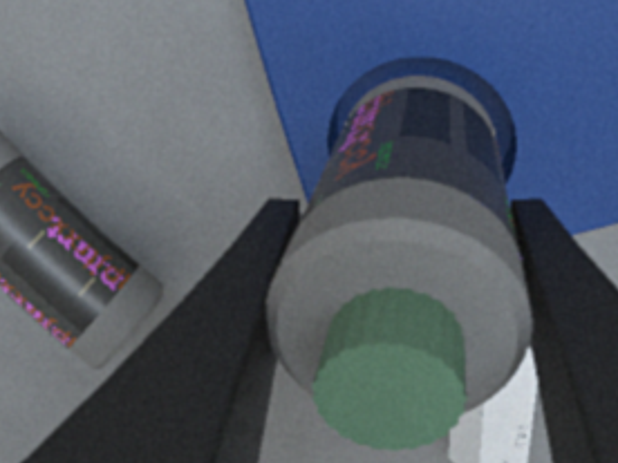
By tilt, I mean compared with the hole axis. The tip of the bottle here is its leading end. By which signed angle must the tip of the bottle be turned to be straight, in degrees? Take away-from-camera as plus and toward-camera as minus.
-2.3°
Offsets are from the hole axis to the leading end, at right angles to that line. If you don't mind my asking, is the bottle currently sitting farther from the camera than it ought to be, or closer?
closer
